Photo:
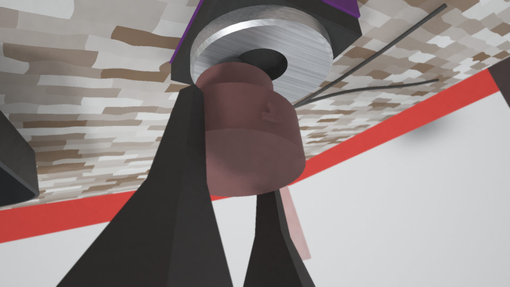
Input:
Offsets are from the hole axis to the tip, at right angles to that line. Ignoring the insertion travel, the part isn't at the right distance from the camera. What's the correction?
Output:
Bring it closer to the camera.

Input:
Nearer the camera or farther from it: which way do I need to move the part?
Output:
Nearer the camera.

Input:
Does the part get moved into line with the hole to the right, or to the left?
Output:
right

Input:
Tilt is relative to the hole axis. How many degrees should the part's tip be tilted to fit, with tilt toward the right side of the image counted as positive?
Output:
-2°

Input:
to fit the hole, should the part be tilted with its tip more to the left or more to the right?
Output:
left

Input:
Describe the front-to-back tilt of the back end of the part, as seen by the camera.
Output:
Leaning toward the camera

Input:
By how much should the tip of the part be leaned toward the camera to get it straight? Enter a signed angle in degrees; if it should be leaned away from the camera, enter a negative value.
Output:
9°
